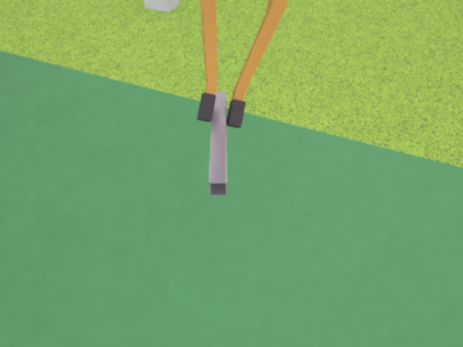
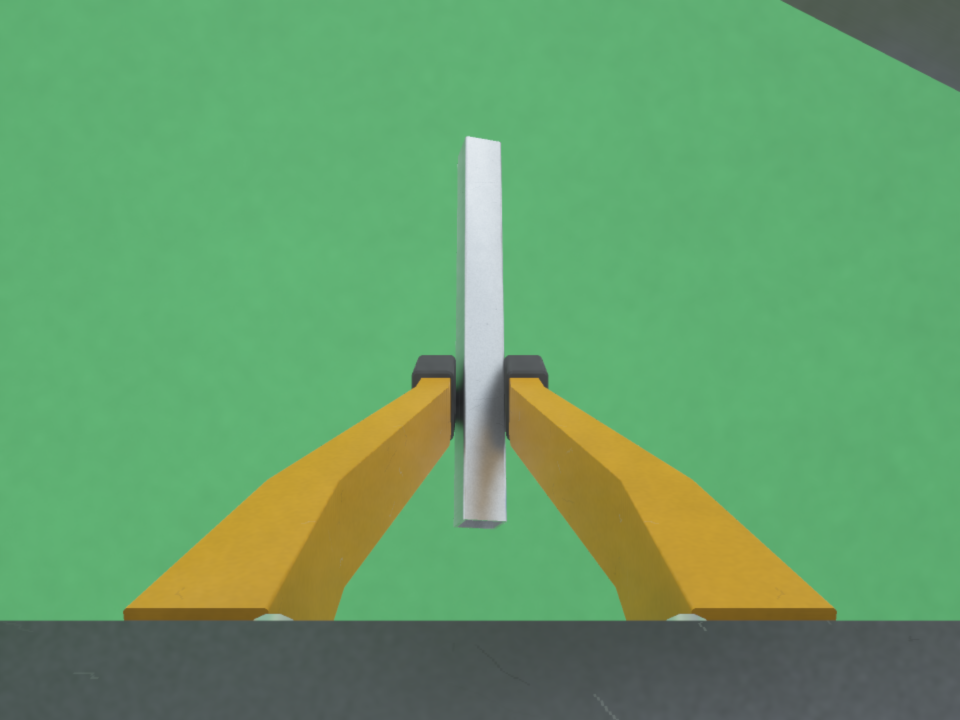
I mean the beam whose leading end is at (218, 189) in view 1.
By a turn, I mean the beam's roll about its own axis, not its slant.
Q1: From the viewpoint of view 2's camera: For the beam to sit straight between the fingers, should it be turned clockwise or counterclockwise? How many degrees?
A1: 15 deg counterclockwise

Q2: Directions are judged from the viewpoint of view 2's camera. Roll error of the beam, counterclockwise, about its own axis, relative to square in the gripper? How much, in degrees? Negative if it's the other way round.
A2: -15

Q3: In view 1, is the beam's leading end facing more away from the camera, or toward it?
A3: Toward

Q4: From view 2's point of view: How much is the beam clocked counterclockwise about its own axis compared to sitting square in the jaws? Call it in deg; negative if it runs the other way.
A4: -15

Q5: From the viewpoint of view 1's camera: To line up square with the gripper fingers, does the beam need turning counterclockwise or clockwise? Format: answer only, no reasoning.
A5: Clockwise

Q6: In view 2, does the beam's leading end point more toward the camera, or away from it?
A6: Away
